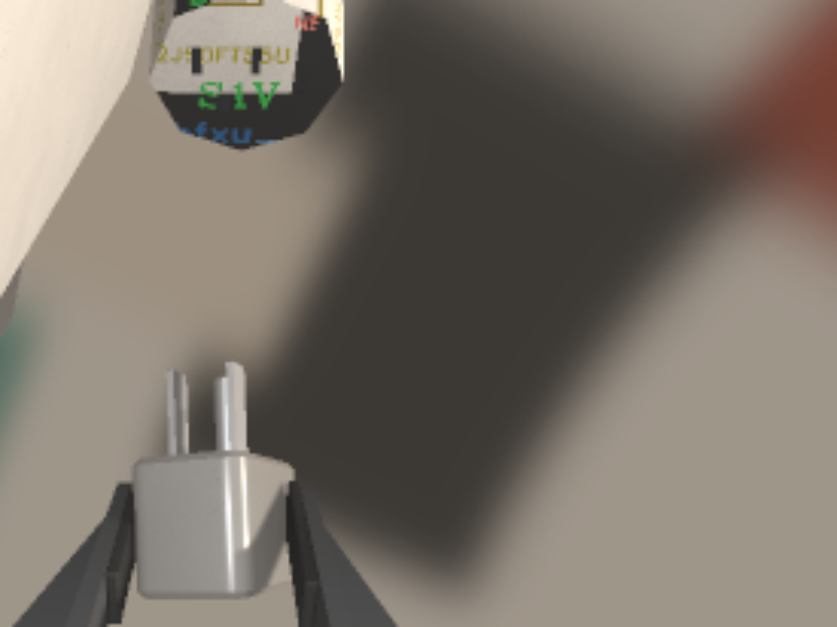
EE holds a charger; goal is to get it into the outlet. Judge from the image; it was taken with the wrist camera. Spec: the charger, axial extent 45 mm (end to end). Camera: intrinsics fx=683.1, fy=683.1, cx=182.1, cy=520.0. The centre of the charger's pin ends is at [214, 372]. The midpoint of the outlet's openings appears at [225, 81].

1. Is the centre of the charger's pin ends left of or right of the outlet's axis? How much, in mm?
0 mm
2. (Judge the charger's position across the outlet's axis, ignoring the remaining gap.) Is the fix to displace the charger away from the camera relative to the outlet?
No
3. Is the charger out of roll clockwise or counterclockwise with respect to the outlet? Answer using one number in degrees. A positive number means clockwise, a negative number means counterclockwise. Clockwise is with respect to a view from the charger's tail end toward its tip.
-22
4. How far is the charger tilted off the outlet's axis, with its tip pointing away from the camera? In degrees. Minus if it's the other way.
-10
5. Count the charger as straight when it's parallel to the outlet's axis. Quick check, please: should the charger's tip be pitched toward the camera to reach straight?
No
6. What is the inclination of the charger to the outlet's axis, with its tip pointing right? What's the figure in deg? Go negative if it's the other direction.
-5
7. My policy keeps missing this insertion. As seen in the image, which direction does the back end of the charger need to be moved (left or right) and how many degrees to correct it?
Left, 5 degrees
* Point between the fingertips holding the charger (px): [214, 499]
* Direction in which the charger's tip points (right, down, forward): [-0.04, -1.00, 0.02]
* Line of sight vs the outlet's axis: 46 deg
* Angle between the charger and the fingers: 60 deg
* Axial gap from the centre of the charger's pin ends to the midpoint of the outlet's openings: 68 mm
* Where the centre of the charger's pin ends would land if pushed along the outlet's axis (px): [226, 90]
